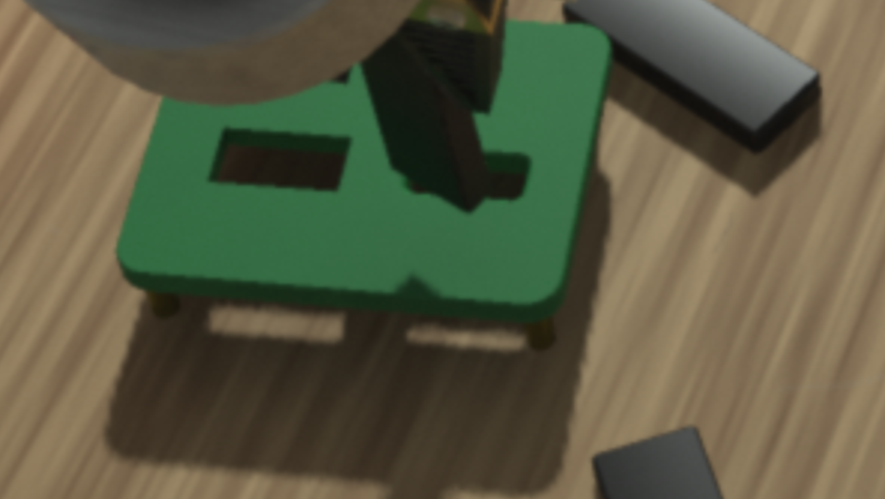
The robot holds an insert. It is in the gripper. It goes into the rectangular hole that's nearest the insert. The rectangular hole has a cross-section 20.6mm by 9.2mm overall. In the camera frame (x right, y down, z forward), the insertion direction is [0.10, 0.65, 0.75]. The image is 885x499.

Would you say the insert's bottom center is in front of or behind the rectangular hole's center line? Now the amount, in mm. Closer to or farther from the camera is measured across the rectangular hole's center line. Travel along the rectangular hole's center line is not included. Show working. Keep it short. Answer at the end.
Bottom at [442, 181], rectangular hole at [467, 173]
Gap along the axis ≈ 11.6 mm
Pushed straight in, it lands at [451, 223]
Its miss has a component of 45.8 px toward the viewer
Scale that way ≈ 4.71 px/mm
Offset = 45.8 / 4.71 = 9.7 mm
So: 9.7 mm in front
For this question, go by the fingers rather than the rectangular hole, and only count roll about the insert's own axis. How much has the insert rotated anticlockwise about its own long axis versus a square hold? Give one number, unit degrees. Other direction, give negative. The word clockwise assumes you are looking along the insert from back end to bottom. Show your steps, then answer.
Across its bottom, its midline runs from [433, 191] to [452, 172]
Square in the fingers, that would run from [438, 192] to [447, 170]
So it's rolled about 22° clockwise
So: -22
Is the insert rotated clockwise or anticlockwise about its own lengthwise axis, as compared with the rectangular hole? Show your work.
Across its bottom, its midline runs from [433, 191] to [452, 172]
Matched to the rectangular hole, that would run from [439, 193] to [445, 170]
So it's rolled about 30° clockwise
So: Clockwise
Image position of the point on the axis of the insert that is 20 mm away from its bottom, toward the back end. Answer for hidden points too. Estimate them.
[421, 105]
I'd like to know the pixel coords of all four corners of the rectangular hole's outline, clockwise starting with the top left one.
[413, 147], [531, 156], [521, 199], [402, 190]
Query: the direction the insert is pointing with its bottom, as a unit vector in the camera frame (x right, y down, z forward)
[0.14, 0.66, 0.74]
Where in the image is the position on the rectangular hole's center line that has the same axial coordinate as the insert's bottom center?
[458, 131]
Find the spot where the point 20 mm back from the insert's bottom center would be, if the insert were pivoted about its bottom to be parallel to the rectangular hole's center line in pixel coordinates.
[426, 106]
